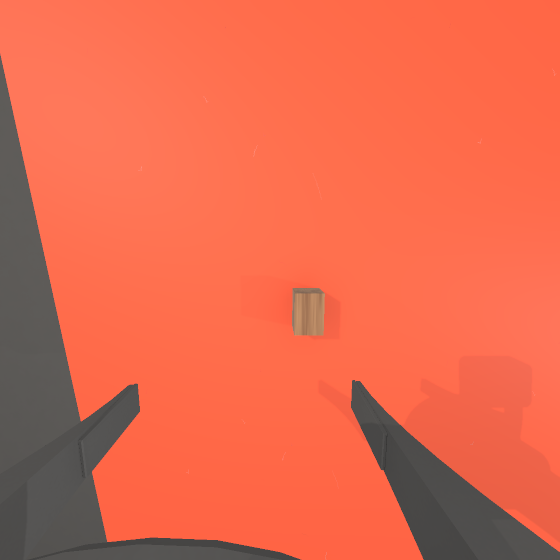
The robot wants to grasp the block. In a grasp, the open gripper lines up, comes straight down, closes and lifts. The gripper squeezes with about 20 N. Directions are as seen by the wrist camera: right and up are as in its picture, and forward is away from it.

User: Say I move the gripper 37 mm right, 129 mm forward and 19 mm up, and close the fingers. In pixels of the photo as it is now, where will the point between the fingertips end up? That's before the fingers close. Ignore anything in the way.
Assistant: (301, 316)

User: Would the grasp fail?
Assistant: No.
